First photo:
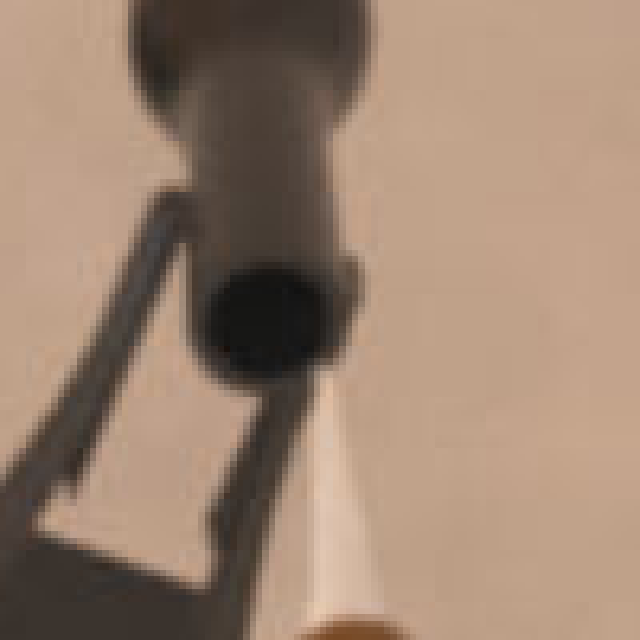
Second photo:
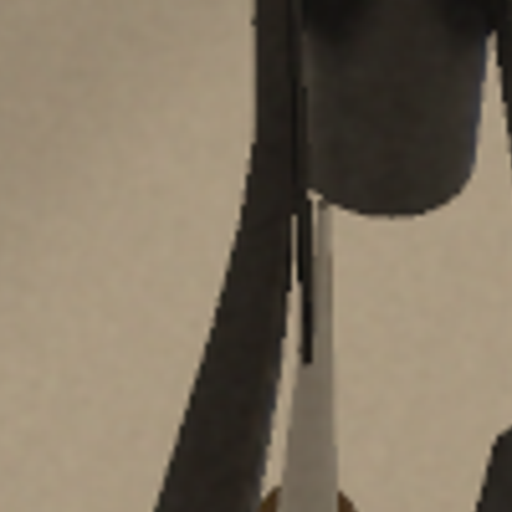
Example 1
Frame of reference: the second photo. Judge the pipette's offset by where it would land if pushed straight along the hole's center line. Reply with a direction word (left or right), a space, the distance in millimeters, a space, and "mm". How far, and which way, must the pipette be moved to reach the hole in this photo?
right 5.1 mm

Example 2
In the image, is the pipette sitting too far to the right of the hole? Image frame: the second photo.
No
